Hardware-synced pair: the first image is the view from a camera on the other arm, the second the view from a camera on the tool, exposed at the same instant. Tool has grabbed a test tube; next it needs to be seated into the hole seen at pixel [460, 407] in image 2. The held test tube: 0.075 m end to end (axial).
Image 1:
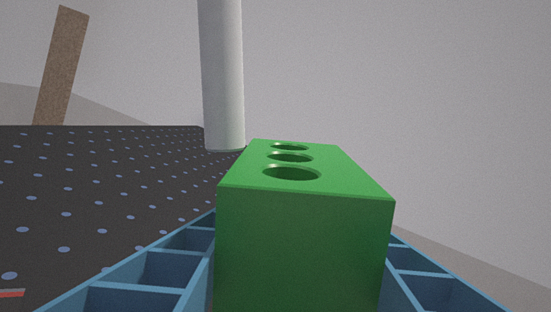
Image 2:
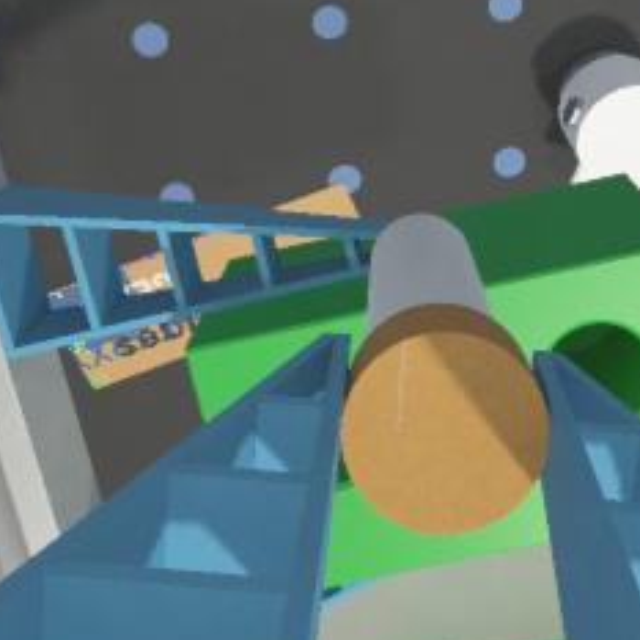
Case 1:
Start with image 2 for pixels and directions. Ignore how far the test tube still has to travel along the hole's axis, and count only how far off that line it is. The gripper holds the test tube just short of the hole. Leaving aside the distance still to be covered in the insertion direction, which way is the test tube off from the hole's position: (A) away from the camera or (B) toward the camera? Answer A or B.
B
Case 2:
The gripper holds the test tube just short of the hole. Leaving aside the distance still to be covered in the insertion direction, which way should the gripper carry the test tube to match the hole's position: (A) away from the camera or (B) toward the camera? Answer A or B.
A
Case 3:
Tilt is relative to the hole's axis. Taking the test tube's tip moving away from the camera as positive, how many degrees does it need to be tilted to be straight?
-5°
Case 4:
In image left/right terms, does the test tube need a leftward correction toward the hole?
No
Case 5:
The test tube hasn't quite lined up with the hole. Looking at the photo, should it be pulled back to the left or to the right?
It should be pulled back to the right.
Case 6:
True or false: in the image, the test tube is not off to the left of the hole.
False
